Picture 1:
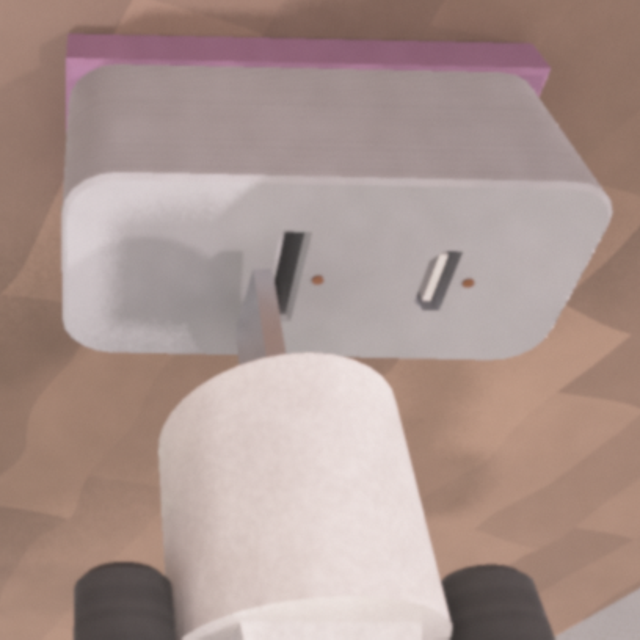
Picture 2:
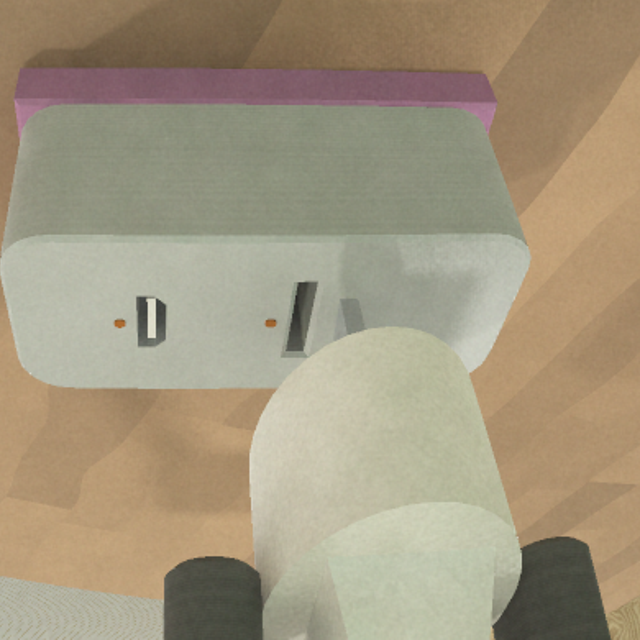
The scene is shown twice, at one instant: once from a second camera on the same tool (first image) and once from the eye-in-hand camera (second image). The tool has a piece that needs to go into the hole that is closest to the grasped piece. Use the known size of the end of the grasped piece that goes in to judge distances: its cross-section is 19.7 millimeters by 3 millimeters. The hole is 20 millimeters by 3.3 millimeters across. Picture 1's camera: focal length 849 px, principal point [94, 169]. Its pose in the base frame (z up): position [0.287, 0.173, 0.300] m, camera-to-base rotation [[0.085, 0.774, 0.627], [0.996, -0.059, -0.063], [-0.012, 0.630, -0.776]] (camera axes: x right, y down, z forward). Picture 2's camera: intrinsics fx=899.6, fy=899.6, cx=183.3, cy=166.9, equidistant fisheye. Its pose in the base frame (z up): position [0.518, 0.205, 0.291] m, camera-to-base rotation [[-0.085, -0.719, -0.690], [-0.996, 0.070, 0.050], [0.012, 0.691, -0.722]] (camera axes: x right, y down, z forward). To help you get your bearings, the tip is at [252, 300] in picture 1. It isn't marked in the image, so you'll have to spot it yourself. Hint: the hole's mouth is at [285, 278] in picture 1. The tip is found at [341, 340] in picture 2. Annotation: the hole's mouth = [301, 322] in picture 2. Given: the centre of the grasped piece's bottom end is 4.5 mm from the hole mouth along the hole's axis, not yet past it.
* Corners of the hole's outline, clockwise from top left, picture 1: [285, 235], [306, 235], [286, 318], [267, 317]
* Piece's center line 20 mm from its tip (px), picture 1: [268, 415]
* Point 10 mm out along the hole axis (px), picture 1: [296, 324]
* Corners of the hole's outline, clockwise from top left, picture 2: [298, 285], [318, 285], [304, 355], [285, 355]
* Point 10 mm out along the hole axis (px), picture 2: [307, 371]
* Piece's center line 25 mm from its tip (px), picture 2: [362, 458]
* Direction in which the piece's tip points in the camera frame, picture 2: [0.00, -0.55, 0.83]
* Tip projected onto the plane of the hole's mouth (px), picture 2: [337, 318]
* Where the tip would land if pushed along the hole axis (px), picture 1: [248, 280]
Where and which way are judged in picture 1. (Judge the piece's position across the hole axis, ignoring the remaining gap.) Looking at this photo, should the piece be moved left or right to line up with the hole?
It should be moved right.
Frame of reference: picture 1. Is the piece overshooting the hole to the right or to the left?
left
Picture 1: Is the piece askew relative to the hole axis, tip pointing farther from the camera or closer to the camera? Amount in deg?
10 degrees closer
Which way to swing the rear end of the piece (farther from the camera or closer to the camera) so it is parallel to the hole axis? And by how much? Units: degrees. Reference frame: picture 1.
10 degrees closer
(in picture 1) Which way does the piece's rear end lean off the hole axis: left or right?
Left
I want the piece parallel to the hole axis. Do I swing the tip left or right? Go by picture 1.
Left
